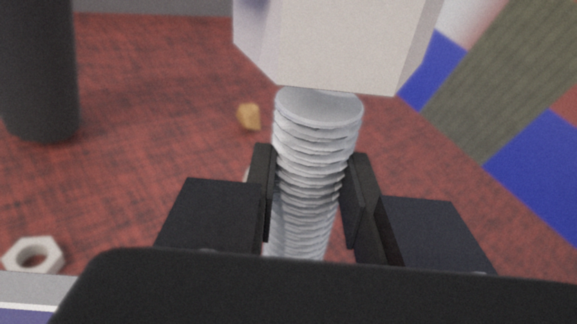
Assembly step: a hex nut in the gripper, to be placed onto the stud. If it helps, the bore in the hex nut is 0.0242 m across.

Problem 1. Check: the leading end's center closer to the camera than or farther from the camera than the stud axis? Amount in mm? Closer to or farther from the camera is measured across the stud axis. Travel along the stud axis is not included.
0.0 mm
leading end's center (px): [328, 54]
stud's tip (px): [320, 99]
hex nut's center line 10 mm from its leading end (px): [336, 8]
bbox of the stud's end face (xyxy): [278, 80, 362, 122]
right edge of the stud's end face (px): [362, 106]
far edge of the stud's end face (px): [323, 81]
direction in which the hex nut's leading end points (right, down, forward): [-0.10, 0.76, 0.64]
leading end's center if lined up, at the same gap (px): [328, 54]
